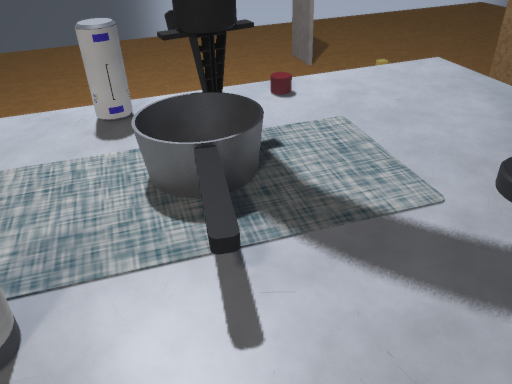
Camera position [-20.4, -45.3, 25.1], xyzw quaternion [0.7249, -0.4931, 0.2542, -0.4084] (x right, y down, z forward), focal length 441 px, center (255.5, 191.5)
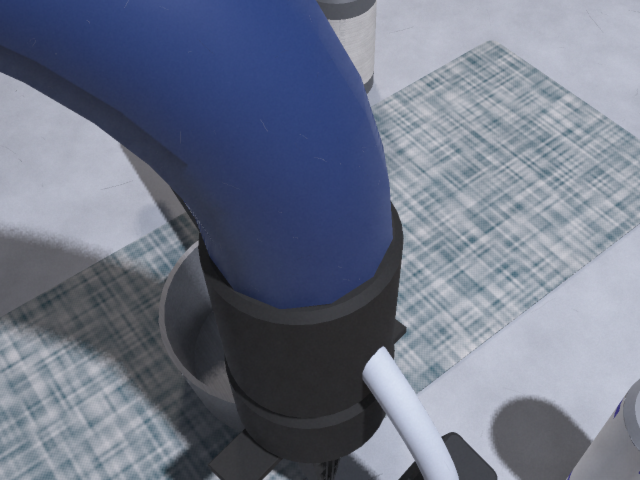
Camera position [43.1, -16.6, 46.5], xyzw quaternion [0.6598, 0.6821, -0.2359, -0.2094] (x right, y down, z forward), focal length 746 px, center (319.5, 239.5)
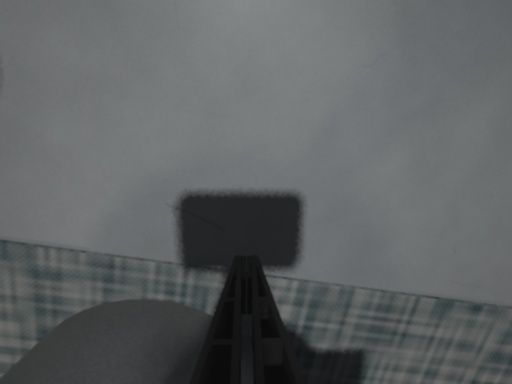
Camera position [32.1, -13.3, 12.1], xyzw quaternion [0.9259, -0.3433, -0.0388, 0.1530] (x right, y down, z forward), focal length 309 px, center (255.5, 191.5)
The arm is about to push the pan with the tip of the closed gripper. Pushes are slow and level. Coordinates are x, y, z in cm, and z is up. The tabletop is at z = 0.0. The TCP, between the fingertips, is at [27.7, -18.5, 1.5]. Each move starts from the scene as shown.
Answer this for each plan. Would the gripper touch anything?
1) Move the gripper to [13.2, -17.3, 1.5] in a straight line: Yes.
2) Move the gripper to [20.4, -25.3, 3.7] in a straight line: Yes.
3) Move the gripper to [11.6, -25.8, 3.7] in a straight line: Yes.
